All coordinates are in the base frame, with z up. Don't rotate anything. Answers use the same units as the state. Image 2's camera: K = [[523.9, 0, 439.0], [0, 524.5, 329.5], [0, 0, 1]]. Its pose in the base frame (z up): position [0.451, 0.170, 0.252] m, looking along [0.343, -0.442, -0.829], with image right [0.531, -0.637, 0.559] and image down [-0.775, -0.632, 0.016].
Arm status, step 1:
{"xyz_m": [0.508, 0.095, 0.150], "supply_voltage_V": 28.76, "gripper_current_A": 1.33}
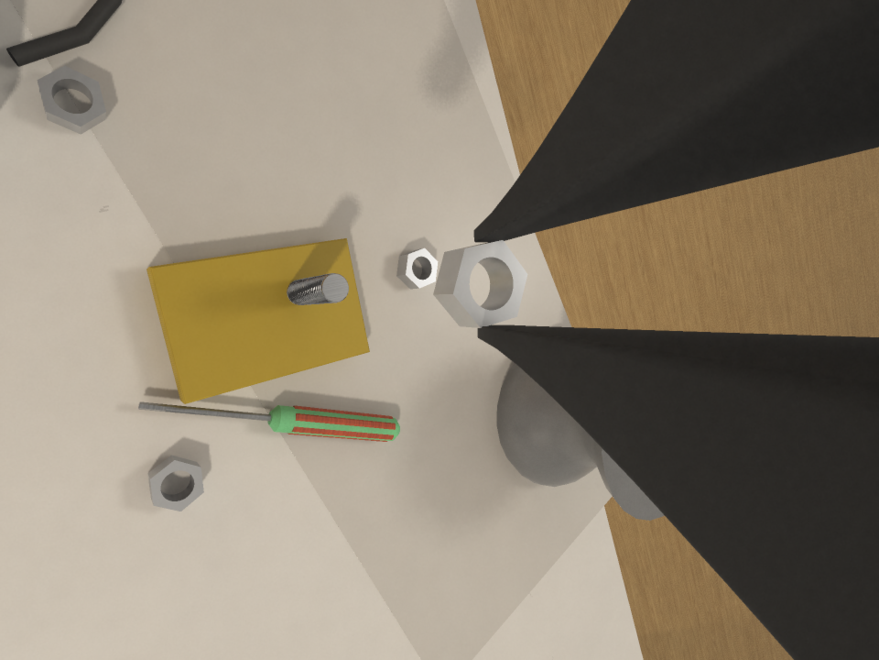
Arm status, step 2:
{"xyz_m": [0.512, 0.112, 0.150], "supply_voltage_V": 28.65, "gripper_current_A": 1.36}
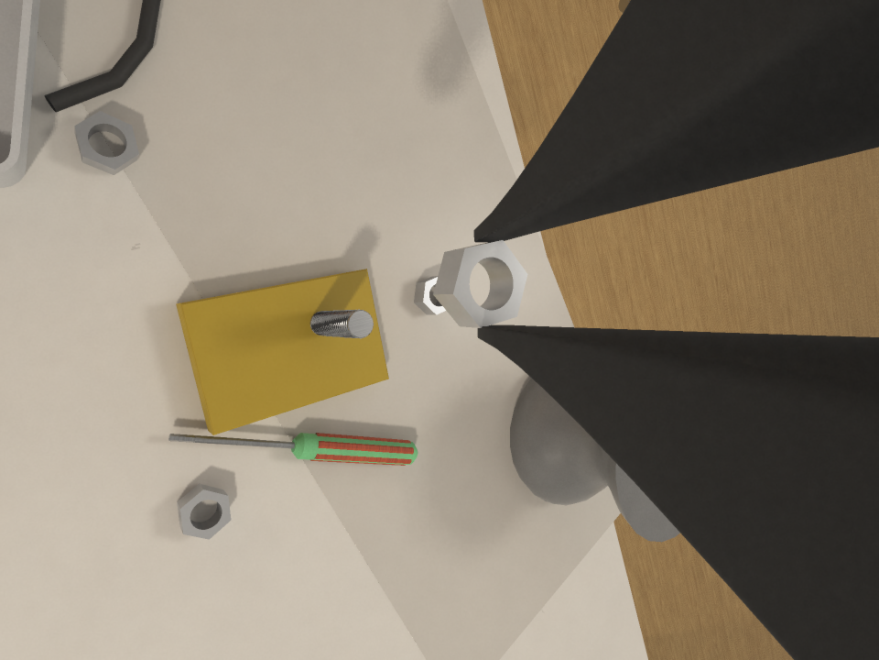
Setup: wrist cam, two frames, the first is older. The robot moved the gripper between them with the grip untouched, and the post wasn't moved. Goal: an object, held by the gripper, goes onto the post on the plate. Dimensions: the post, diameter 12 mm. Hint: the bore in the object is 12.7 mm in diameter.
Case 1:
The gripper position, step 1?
[0.508, 0.095, 0.150]
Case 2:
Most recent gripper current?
1.36 A
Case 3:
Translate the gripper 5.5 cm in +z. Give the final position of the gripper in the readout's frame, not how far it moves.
[0.512, 0.112, 0.205]
